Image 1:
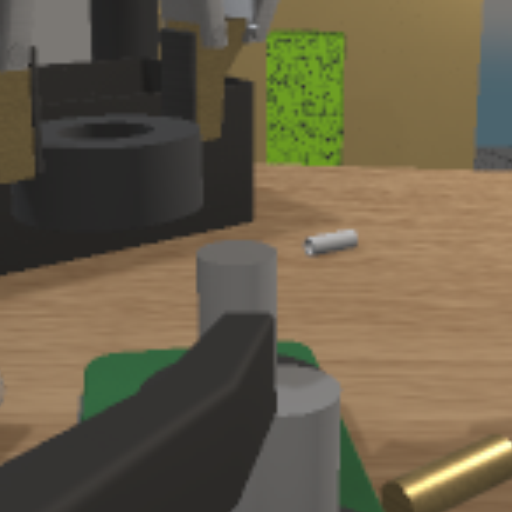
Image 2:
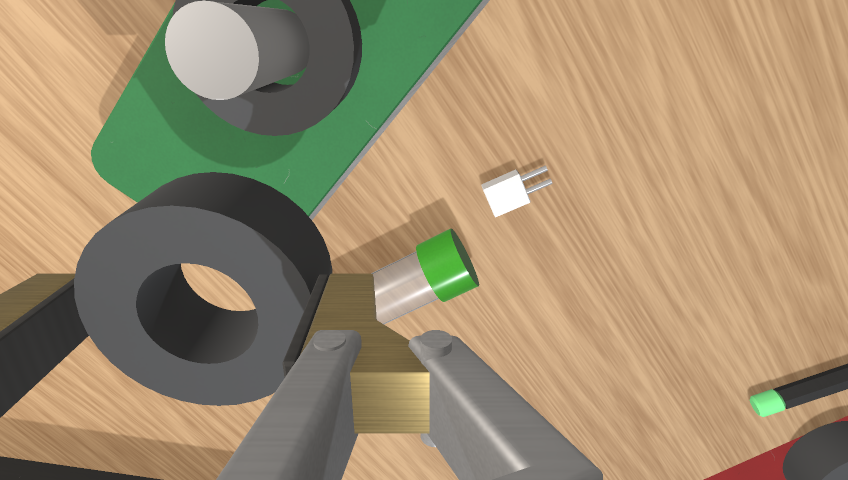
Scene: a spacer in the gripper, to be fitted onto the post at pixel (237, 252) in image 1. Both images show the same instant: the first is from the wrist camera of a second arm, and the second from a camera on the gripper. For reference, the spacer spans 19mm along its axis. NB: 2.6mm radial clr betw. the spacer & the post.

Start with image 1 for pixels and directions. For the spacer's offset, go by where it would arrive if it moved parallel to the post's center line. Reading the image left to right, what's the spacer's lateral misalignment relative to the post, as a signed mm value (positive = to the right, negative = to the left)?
-28.0 mm

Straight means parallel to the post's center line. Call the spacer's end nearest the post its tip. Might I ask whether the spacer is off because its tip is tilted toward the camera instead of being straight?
Yes

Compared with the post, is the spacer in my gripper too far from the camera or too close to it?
It's too far from the camera.

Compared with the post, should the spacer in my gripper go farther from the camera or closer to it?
It should go closer to the camera.

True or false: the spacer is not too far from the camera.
False
